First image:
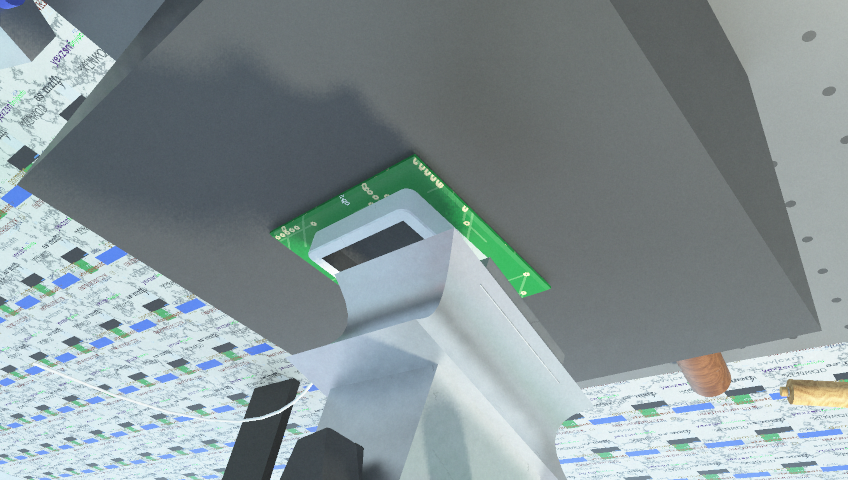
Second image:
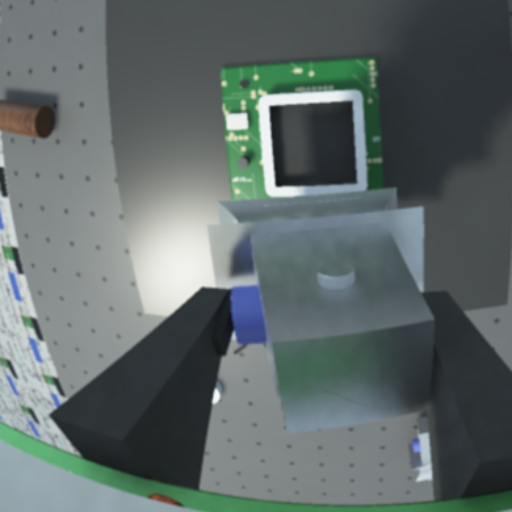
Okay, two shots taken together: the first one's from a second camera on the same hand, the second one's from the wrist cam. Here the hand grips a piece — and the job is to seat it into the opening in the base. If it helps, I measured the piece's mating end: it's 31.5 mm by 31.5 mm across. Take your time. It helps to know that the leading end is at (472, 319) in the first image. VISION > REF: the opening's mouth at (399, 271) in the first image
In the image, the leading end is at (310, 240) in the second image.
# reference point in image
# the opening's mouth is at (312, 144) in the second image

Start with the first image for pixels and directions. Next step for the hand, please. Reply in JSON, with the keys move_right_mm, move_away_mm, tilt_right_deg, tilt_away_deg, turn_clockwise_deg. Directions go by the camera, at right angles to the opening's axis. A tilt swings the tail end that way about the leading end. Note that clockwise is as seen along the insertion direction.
{"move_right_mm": -20.5, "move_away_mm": 19.9, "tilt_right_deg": 9, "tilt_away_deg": 7, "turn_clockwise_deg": -1}
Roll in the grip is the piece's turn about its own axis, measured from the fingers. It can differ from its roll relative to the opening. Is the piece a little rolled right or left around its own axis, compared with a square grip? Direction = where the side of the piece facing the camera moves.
left
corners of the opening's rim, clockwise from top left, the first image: (321, 258), (403, 220), (477, 285), (395, 313)
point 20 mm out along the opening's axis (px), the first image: (385, 332)
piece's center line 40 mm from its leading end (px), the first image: (420, 475)
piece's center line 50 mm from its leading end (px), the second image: (334, 314)
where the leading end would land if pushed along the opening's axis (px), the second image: (316, 217)
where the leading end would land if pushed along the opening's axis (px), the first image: (482, 241)
